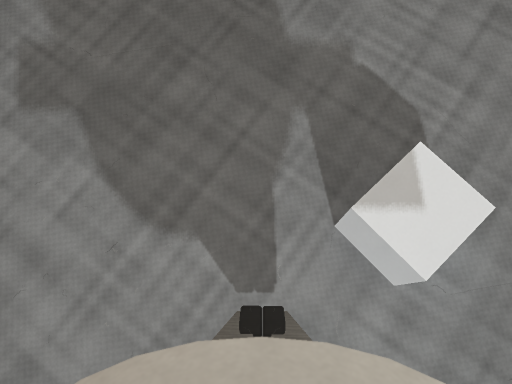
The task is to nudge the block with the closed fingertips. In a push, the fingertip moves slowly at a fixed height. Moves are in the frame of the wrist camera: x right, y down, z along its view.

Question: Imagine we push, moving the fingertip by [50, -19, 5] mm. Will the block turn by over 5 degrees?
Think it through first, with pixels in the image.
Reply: The push goes from [262, 315] to [418, 252].
In the image, it goes mostly right.
The center of mass is at [406, 217]. Projected to the push's height, it's at [400, 221].
The push's line passes below the center of mass.
Pushing right, below the center of mass, turns it counterclockwise.
Answer: Yes

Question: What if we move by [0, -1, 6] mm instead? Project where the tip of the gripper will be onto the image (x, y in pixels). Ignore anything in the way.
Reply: [261, 307]
